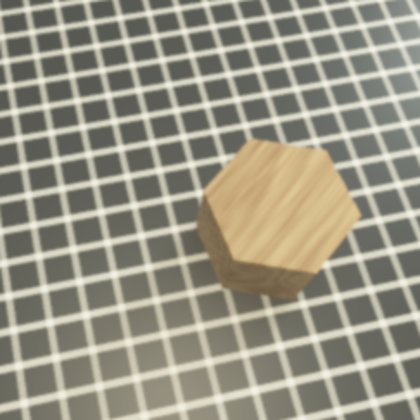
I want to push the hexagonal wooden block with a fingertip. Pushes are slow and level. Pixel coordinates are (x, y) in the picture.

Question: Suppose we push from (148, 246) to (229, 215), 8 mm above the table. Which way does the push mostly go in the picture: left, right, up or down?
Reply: right

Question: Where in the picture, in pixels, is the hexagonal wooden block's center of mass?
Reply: (272, 221)

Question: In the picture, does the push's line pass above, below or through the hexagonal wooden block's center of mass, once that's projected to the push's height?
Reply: Above it

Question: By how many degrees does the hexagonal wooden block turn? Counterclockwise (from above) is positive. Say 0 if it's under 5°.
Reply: -21
